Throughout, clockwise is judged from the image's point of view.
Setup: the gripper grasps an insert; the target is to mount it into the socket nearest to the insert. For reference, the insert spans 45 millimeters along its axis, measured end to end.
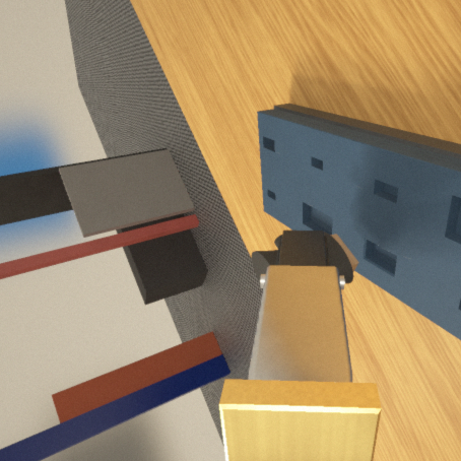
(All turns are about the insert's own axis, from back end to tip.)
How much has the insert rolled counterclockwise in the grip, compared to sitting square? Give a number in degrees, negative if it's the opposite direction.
-25

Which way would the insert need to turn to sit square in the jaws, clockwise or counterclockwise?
counterclockwise
